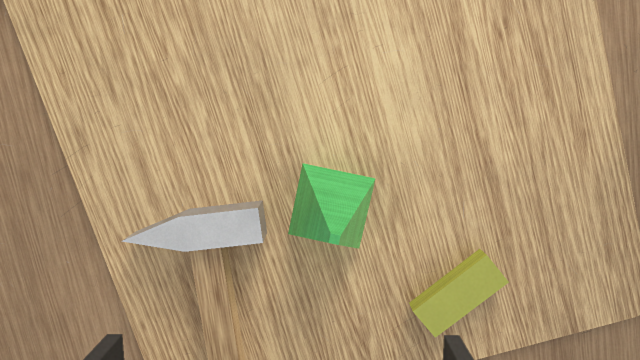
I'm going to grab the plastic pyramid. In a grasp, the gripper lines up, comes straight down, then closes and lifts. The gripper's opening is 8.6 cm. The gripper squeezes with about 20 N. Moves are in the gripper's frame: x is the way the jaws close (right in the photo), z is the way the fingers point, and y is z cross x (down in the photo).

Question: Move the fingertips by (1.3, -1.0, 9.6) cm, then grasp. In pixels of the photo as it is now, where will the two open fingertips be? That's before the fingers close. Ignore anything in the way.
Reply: (238, 223) and (417, 223)

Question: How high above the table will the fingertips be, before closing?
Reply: 6.2 cm

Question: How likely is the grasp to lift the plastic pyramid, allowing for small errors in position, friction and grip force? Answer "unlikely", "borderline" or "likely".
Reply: likely

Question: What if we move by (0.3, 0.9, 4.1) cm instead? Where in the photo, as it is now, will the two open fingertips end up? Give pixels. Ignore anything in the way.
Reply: (183, 313) and (419, 314)
